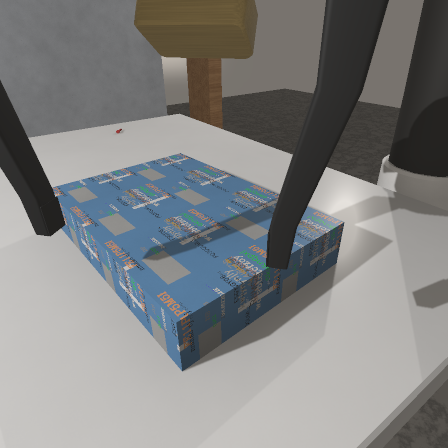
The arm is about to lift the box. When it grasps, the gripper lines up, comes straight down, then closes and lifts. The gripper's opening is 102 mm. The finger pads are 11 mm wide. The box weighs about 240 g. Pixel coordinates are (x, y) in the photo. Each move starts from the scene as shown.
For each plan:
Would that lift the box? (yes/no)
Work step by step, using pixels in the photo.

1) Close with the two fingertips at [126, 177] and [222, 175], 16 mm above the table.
Way in: clear.
The fingers overlap it by 19 mm from their tips.
They meet a corner or a slope.
That's too steep for friction to hold.
Answer: no

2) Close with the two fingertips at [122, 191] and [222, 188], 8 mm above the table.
Way in: clear.
The fingers overlap it by 27 mm from their tips.
They meet a corner or a slope.
That's too steep for friction to hold.
Answer: no
